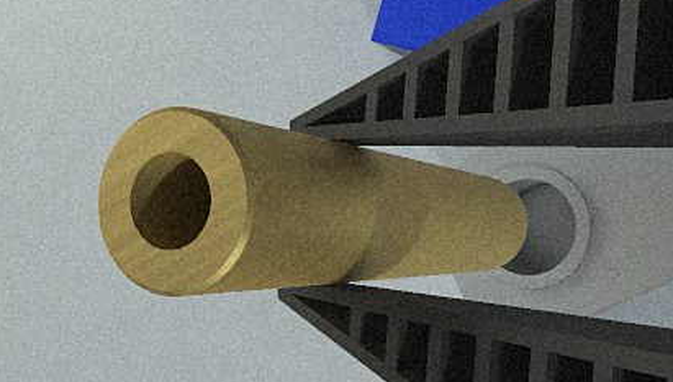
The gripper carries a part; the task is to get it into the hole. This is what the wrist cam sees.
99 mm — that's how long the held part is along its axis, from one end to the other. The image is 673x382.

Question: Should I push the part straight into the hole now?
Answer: Yes. It's lined up and straight, so slide it straight in.
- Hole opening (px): [527, 227]
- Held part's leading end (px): [480, 223]
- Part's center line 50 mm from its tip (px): [376, 216]
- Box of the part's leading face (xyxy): [435, 176, 527, 271]
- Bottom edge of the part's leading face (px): [480, 271]
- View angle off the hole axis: 14°
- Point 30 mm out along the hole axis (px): [489, 224]
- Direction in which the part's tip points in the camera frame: [0.45, 0.04, 0.89]
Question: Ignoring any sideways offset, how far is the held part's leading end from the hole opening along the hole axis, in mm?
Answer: Hard to tell from nearly end-on: probably 18 to 41 mm. A look from the side would help.
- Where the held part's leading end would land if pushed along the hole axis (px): [528, 227]
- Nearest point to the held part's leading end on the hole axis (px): [478, 223]
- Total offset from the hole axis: 0.4 mm
